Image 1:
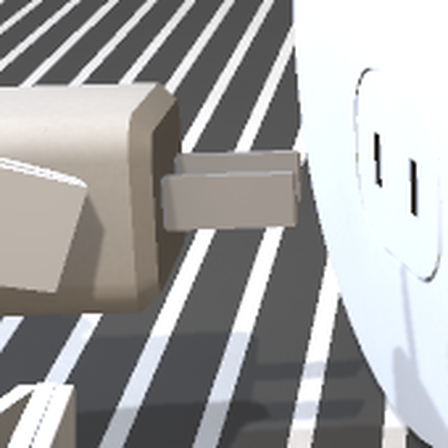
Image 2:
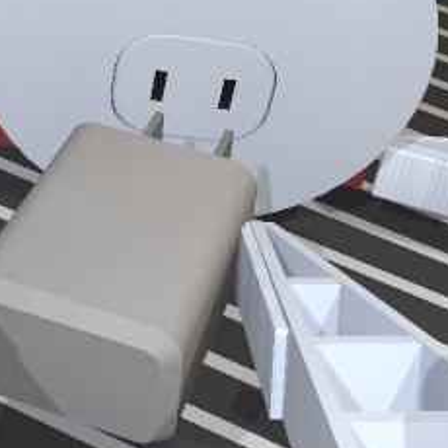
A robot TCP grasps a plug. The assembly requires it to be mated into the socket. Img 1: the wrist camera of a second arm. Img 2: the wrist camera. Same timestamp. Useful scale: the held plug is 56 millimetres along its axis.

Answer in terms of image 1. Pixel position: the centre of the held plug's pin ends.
(299, 187)
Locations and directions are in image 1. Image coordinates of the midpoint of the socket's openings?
(395, 173)
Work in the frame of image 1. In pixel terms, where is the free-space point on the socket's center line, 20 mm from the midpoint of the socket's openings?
(238, 196)
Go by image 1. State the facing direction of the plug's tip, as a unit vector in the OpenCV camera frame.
[1.00, -0.03, 0.04]
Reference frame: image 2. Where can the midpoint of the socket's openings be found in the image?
(193, 90)
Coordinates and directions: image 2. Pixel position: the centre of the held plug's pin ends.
(194, 134)
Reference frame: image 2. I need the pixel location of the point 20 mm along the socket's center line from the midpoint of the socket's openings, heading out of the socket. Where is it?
(194, 163)
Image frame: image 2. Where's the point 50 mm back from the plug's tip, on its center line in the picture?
(79, 340)
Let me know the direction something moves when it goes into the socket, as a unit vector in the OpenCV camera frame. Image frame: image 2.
[0.00, -0.60, 0.80]
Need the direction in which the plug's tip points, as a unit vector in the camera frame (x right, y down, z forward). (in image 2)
[0.33, -0.52, 0.79]
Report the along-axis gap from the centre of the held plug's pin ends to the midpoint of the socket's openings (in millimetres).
12.4 mm
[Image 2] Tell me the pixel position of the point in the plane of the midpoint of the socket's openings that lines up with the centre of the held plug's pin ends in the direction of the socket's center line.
(193, 90)
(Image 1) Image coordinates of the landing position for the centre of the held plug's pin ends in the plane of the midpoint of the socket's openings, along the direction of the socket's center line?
(395, 172)
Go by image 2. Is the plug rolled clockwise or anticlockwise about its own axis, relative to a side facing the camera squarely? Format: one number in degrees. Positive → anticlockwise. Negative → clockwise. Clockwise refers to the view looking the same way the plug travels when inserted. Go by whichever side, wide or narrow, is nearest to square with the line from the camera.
+18
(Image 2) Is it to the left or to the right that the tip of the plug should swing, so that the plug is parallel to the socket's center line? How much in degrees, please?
left, 19 deg
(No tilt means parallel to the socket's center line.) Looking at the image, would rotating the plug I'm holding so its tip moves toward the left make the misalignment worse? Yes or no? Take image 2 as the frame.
No
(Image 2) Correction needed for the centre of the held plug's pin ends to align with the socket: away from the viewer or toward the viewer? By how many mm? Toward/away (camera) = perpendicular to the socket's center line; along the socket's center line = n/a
away, 0.1 mm
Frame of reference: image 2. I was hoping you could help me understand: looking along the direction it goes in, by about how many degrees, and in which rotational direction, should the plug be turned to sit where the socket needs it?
6° clockwise
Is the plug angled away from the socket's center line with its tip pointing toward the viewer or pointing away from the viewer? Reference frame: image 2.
away
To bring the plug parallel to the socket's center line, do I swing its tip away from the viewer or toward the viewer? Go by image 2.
toward
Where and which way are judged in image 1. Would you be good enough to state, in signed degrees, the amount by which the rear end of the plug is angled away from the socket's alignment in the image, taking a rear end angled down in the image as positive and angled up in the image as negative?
-7°
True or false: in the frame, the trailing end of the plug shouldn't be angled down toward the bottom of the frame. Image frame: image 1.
False
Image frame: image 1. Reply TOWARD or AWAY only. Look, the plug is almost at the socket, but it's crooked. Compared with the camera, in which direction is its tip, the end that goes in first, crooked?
TOWARD
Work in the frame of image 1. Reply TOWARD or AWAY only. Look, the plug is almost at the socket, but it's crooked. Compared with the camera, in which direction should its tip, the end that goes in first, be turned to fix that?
AWAY
